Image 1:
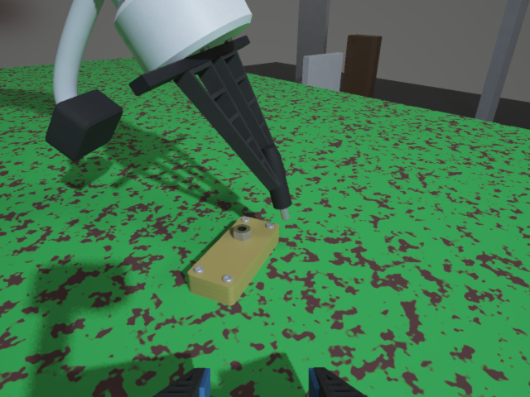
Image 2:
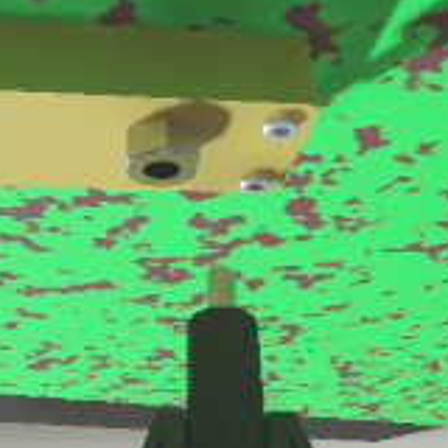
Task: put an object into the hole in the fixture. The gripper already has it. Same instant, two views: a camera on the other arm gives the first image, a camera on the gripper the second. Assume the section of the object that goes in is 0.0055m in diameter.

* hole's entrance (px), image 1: x=242, y=228
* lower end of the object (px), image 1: x=286, y=219
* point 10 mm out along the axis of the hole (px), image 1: x=241, y=215
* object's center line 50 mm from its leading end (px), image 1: x=269, y=149
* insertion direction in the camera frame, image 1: [-0.01, 0.89, 0.46]
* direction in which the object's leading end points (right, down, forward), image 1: [0.23, 0.87, 0.43]
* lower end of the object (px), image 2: x=220, y=270
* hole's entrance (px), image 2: x=162, y=169
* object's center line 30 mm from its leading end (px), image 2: x=225, y=440
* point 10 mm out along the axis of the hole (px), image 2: x=163, y=229
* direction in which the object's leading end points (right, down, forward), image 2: [0.00, -0.66, 0.75]
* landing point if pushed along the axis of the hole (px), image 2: x=218, y=236
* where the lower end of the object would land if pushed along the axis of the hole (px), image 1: x=285, y=227

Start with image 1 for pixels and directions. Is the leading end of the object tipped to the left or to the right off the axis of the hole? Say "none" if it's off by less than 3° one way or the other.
right

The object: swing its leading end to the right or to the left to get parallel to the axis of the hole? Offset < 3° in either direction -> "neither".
left

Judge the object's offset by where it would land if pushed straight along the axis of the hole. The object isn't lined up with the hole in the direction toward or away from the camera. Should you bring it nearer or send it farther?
Nearer

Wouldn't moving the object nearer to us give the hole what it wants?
Yes

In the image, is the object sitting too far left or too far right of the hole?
Right

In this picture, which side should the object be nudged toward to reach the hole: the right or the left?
It should be nudged toward the left.
